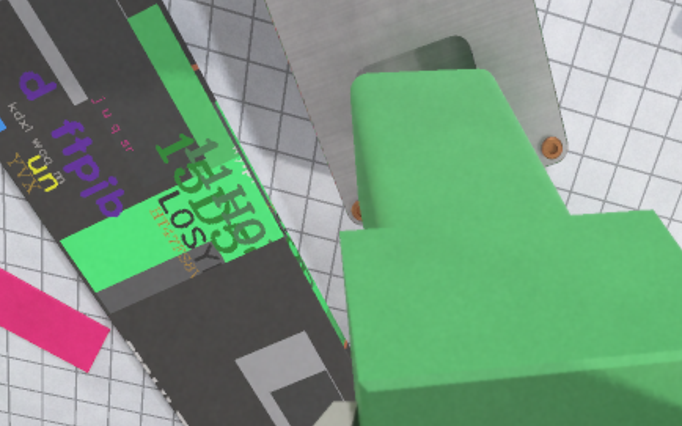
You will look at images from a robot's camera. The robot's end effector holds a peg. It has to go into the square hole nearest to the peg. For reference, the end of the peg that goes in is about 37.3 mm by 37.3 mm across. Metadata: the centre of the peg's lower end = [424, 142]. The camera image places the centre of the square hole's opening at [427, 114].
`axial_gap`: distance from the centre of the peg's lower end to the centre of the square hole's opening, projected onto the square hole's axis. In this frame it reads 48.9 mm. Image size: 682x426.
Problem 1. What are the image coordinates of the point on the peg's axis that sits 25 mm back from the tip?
[438, 185]
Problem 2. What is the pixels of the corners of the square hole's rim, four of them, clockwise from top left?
[349, 71], [466, 30], [500, 154], [391, 190]
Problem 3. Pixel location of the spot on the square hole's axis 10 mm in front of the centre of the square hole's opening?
[426, 119]
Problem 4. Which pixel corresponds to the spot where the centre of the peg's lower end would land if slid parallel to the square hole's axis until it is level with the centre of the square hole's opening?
[427, 115]
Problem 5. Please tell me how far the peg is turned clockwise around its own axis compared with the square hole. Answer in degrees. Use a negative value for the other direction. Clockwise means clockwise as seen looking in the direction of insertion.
17
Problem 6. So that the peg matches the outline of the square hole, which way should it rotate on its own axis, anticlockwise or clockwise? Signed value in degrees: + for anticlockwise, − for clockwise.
17
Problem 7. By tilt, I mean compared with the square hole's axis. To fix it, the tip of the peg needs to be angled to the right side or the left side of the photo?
It needs to be angled to the right side.
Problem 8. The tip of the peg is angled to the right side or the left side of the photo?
It is angled to the left side.
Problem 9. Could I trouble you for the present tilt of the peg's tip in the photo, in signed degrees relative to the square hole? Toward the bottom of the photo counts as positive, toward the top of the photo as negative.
-14°
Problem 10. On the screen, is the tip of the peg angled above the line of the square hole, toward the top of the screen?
Yes
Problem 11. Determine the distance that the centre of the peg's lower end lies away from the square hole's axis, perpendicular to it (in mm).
0.2 mm
